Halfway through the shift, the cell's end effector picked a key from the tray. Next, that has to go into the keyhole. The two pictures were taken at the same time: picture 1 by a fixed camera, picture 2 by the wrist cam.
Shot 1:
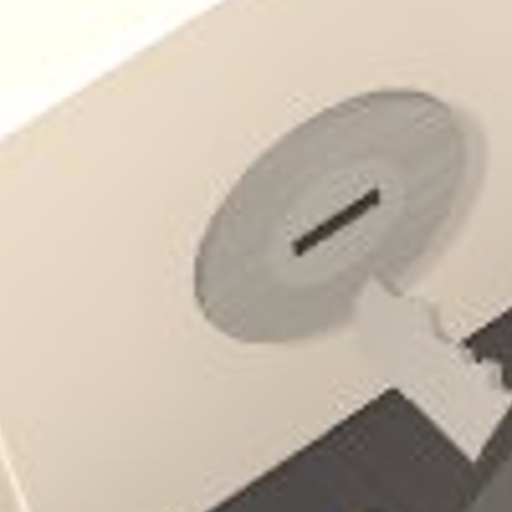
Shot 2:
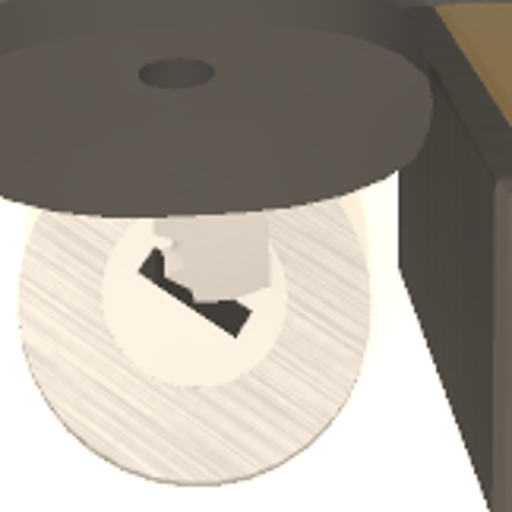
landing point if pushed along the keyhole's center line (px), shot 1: (312, 226)
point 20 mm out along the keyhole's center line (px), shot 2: (200, 195)
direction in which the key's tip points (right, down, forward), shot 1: [-0.67, -0.56, 0.48]
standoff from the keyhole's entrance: 8.8 mm
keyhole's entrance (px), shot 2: (194, 291)
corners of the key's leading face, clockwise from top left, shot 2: (193, 275), (228, 273), (230, 300), (194, 302)
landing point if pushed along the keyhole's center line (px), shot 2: (208, 325)
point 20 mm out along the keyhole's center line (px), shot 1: (467, 367)
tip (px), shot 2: (211, 287)
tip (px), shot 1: (369, 290)
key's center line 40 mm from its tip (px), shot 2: (177, 63)

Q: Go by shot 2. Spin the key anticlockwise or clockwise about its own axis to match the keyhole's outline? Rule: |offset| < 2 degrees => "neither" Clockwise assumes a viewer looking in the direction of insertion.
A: clockwise

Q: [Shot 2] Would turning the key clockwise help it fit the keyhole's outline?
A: Yes.
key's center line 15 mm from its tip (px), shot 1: (473, 389)

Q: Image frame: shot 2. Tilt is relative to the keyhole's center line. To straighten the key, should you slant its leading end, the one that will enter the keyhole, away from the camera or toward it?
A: toward

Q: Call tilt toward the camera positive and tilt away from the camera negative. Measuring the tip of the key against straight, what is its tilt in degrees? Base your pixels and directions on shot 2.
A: -2°

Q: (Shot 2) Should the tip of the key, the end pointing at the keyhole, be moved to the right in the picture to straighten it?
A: No

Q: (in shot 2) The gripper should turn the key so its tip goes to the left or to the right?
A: So the tip goes to the left.
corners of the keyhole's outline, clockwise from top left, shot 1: (291, 242), (377, 186), (381, 202), (295, 258)
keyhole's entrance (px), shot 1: (336, 222)

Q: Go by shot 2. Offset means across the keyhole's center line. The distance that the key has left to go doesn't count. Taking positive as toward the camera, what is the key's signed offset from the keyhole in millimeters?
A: +2.5 mm

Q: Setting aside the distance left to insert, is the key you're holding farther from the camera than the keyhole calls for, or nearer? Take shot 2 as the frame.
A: Nearer
